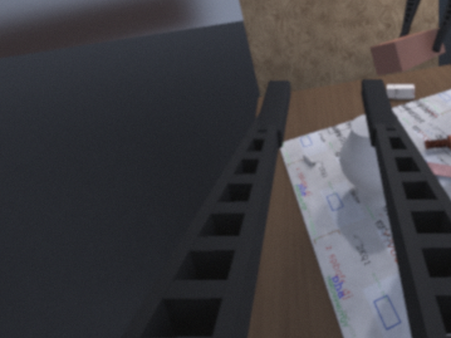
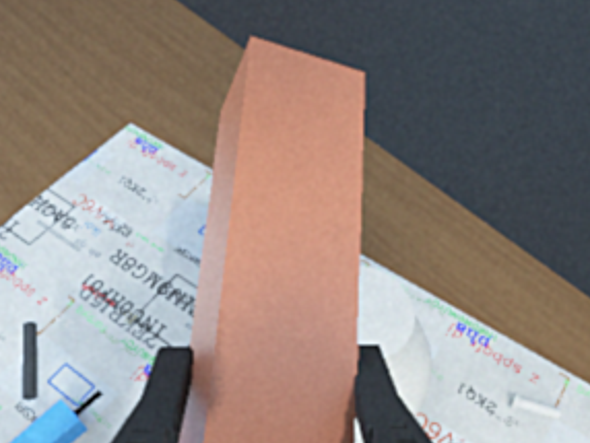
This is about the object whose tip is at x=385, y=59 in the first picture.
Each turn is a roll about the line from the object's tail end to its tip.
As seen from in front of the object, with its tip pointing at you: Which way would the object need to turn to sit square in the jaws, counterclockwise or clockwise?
Clockwise
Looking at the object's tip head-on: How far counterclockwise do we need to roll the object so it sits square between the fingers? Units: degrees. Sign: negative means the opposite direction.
-19
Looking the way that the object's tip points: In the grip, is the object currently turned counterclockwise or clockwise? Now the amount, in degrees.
19 degrees clockwise
